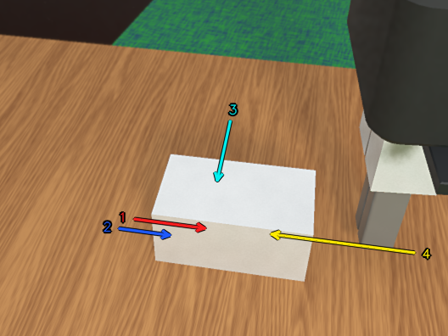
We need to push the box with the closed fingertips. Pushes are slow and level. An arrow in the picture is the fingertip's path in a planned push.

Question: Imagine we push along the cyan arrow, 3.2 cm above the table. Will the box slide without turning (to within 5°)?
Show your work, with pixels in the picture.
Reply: The push goes from (230, 121) to (217, 180).
In the picture, it goes mostly down.
The center of mass is at (235, 215). Projected to the push's height, it's at (236, 197).
The push's line passes left of the center of mass.
Pushing down, left of the center of mass, turns it counterclockwise.
Answer: No
